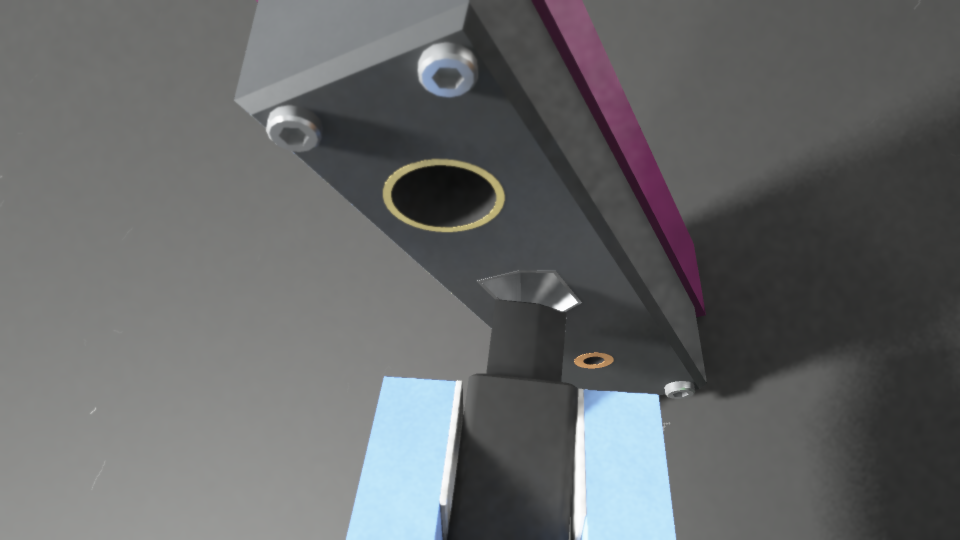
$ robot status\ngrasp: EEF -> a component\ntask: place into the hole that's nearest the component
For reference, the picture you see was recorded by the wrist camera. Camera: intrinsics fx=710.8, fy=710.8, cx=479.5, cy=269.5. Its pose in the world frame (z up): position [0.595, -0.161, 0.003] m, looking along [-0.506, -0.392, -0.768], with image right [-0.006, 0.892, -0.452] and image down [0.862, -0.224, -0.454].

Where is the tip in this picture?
(529, 320)
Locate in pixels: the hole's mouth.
(533, 295)
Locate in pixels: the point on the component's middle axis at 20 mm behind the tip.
(518, 432)
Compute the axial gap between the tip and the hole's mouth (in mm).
5
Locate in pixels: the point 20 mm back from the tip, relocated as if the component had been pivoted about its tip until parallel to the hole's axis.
(533, 430)
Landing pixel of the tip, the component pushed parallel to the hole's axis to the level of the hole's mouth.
(529, 297)
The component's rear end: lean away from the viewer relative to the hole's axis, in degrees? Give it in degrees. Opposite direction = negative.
5
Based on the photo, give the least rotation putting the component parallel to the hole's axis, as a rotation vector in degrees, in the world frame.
[0, -2, 8]
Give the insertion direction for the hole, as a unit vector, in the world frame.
[-1.00, 0.00, 0.00]
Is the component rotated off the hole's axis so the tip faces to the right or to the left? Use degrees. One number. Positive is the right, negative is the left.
7
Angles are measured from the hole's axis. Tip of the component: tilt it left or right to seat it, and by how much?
Left by 7°
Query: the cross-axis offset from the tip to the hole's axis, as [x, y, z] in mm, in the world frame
[0.0, 1.0, 0.3]
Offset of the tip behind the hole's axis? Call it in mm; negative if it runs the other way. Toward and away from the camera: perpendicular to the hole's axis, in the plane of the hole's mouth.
1
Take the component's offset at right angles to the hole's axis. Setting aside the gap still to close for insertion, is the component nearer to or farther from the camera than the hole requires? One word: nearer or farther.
farther
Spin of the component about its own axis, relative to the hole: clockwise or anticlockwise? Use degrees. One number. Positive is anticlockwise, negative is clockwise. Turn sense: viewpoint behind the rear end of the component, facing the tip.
-25
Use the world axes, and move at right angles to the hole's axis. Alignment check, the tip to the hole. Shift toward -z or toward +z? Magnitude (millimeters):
0 mm
